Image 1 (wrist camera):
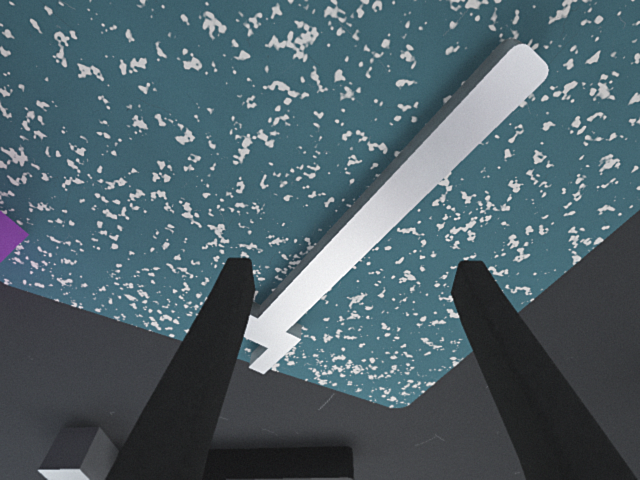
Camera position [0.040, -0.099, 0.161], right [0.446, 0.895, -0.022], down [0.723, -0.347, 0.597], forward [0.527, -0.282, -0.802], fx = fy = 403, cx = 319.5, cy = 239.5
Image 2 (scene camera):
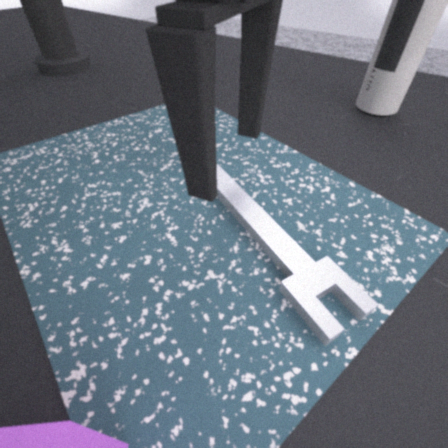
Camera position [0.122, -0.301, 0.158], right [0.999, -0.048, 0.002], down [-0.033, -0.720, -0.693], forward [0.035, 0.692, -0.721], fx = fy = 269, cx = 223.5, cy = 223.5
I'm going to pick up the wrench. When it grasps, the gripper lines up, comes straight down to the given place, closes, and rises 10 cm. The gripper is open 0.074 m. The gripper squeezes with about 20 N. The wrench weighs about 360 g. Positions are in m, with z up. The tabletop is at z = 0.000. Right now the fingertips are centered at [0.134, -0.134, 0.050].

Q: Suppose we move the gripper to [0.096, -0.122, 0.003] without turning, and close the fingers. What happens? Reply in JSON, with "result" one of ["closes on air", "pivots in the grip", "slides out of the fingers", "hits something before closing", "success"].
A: {"result": "hits something before closing"}

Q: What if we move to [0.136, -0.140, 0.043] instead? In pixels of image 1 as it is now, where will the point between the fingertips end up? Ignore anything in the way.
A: [340, 272]
